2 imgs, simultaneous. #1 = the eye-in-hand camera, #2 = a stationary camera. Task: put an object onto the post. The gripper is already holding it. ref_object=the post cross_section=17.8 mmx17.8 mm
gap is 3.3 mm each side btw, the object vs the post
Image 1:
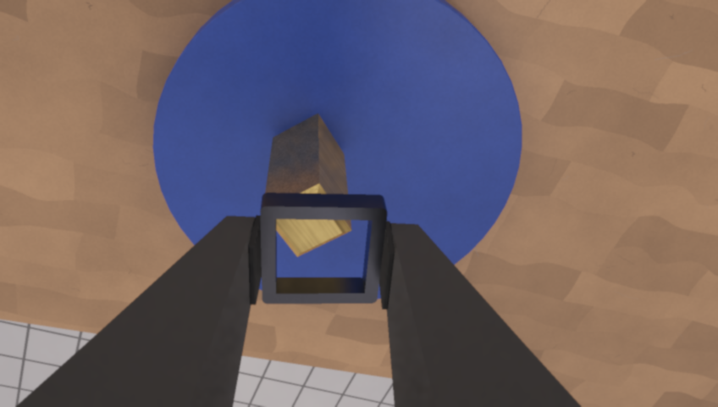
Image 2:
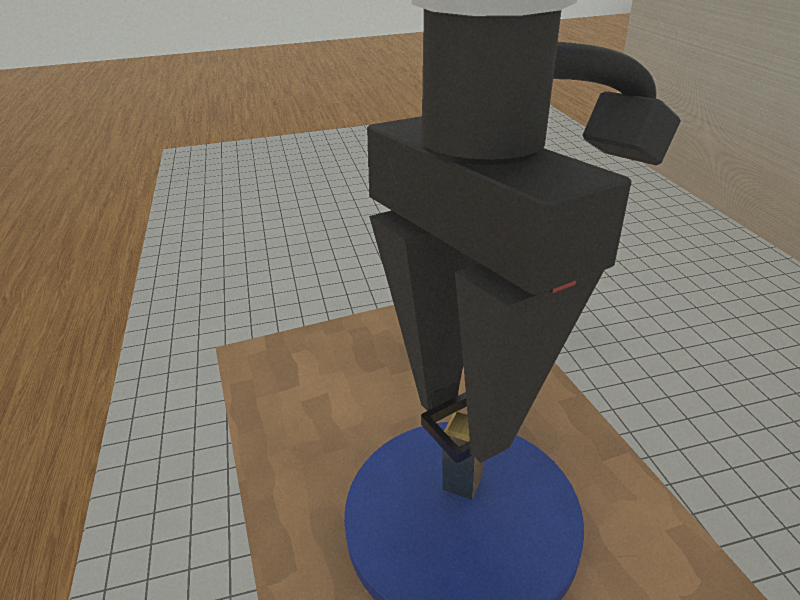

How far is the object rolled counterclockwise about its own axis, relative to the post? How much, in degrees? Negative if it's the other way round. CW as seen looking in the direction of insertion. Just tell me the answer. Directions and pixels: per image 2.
-33

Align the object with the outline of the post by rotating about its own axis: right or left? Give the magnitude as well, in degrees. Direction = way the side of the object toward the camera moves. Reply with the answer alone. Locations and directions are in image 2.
right, 33°

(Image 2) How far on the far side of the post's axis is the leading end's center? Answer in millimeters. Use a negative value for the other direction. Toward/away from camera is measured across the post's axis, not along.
-5.8

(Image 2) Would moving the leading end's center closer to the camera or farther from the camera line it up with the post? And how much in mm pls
farther, 5.8 mm

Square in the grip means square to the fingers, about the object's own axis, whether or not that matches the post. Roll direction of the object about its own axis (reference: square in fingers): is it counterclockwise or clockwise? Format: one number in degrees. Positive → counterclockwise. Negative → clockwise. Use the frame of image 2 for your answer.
0

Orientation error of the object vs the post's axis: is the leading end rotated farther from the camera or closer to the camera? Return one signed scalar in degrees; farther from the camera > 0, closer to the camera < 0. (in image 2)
0

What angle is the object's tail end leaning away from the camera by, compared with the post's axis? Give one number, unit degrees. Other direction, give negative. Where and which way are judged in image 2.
0
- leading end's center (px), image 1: (321, 242)
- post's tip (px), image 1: (307, 225)
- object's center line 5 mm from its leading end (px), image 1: (322, 253)
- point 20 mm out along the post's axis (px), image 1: (307, 273)
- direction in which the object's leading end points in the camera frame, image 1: [-0.09, -0.53, 0.84]
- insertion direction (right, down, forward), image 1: [-0.07, -0.54, 0.84]
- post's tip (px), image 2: (464, 424)
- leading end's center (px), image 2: (462, 430)
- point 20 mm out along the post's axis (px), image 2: (465, 396)
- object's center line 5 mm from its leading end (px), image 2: (463, 423)
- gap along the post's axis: 1.6 mm
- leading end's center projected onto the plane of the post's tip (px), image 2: (462, 432)
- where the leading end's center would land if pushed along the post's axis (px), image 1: (321, 239)

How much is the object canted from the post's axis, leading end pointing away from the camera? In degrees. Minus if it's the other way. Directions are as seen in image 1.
1

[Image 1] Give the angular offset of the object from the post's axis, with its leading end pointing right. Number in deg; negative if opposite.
-1
